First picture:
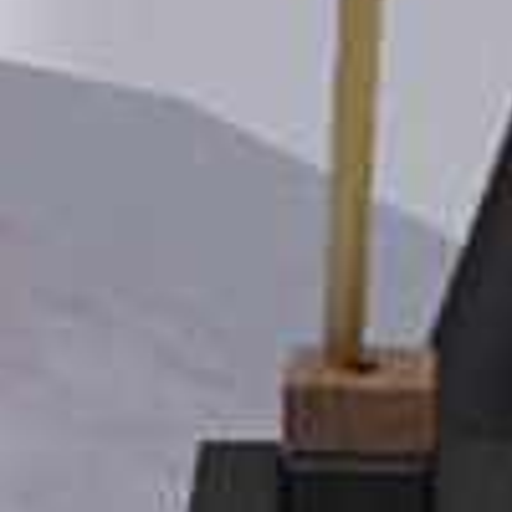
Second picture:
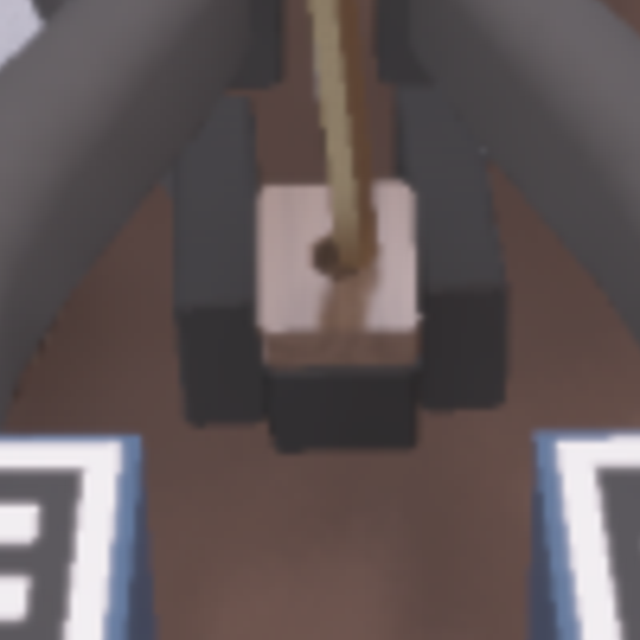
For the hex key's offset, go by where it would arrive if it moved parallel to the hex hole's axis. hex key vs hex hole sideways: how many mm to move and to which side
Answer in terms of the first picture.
1.8 mm, right
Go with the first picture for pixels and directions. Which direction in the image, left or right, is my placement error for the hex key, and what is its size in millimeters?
Left, 1.8 mm
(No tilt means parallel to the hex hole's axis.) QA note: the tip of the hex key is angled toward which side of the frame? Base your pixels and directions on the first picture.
Left
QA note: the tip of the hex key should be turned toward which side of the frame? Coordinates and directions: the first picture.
Right
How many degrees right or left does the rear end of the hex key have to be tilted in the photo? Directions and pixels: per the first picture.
2.1° left.
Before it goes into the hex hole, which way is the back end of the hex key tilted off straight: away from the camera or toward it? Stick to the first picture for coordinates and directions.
The back end is tilted 8.8° toward the camera.
